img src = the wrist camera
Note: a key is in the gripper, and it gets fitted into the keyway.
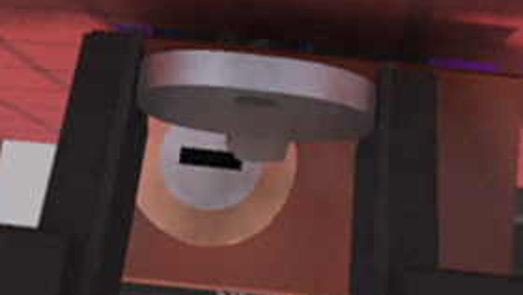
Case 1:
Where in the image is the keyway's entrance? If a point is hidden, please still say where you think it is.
(211, 158)
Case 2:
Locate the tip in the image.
(251, 153)
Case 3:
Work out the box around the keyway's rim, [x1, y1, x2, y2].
[178, 146, 243, 170]
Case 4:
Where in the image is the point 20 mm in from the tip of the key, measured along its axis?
(254, 123)
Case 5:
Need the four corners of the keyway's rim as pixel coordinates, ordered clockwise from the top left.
(180, 146), (243, 152), (241, 170), (178, 164)
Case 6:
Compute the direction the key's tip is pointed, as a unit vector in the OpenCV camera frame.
[-0.09, 0.21, 0.97]
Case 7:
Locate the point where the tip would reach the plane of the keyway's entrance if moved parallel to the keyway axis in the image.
(252, 164)
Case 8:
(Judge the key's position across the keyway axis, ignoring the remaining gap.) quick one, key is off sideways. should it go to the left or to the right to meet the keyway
to the left
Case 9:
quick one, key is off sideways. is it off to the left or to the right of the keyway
to the right
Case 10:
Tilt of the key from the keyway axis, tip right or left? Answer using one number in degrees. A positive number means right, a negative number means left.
-2.0
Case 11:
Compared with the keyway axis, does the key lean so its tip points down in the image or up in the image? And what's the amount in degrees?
2.1° down
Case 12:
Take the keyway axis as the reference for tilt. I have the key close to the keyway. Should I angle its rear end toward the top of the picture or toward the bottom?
Bottom
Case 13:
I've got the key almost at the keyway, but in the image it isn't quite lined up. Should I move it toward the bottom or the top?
top
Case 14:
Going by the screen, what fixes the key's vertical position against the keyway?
Bring it higher
